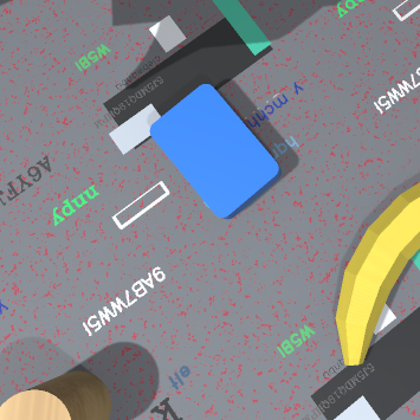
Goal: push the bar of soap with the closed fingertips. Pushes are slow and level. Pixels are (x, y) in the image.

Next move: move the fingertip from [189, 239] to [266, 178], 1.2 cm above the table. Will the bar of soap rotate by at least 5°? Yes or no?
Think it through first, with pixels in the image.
In the image, it goes mostly right.
The center of mass is at [216, 151].
The push's line passes below the center of mass.
Pushing right, below the center of mass, turns it counterclockwise.
Answer: Yes
